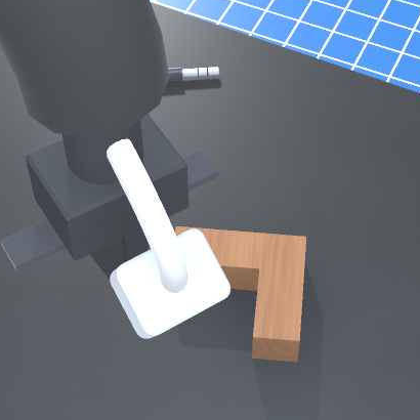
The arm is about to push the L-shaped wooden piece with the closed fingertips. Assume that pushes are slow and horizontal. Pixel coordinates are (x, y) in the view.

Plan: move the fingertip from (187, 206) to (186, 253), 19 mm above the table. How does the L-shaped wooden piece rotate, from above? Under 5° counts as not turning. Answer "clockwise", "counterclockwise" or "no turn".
counterclockwise
